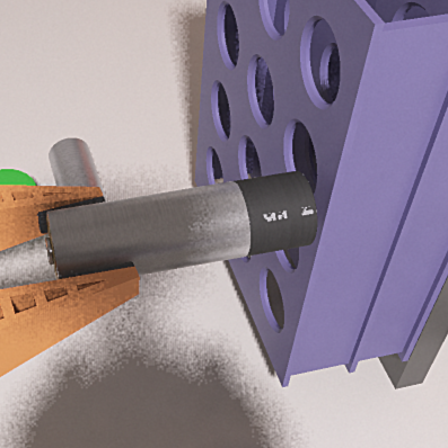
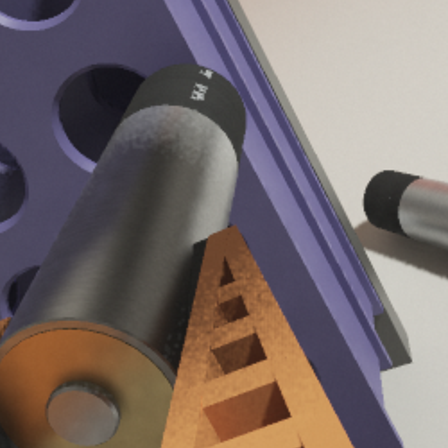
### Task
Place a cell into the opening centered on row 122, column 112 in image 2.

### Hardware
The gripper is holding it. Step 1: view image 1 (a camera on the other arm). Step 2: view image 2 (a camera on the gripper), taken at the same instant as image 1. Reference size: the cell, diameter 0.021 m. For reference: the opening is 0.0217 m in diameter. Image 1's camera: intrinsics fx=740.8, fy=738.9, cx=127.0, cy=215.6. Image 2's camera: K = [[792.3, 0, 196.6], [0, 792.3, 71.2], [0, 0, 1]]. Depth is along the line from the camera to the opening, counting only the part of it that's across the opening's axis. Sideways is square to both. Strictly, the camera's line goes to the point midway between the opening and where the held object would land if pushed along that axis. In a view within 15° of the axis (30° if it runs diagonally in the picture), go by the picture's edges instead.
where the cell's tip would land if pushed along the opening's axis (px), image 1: x=318, y=205
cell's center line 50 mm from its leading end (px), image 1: x=125, y=238
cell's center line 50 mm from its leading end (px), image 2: x=128, y=285
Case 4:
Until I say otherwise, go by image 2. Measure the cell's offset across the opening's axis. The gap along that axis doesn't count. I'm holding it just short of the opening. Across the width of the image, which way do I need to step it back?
To the left.
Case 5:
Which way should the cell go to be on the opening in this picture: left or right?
left
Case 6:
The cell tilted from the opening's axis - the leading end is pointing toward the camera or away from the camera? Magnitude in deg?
toward, 1 degree
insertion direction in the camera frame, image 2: [0.12, -0.35, 0.93]
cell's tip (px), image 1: x=302, y=207
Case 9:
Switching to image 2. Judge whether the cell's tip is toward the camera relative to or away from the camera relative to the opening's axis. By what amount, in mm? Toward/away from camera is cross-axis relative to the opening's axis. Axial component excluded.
toward, 9.5 mm
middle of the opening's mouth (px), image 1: x=299, y=159
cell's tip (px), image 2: x=188, y=117
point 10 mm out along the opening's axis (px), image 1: x=266, y=165
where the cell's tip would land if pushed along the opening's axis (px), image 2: x=192, y=107
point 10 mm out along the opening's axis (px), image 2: x=99, y=145
